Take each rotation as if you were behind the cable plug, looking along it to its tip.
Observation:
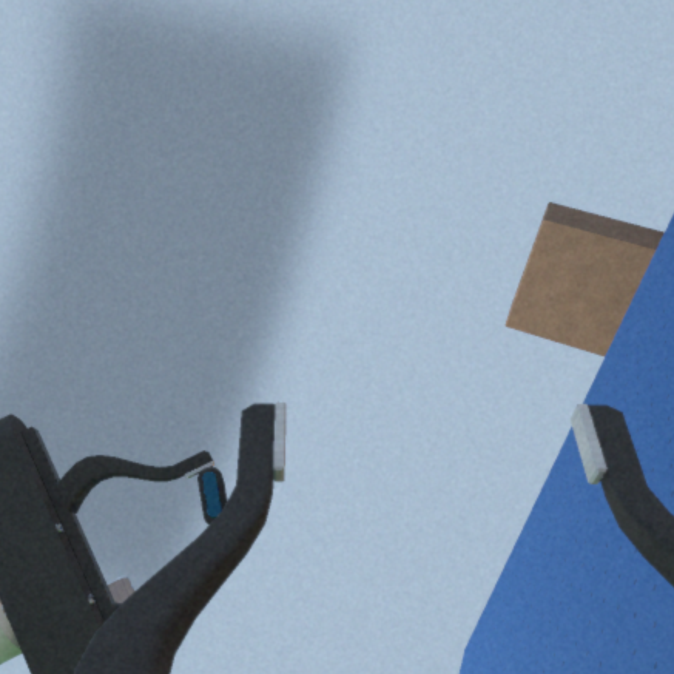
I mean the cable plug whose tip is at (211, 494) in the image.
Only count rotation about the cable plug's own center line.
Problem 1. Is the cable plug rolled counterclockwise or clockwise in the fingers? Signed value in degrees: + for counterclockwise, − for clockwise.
17

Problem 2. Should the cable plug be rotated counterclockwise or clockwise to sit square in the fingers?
Clockwise
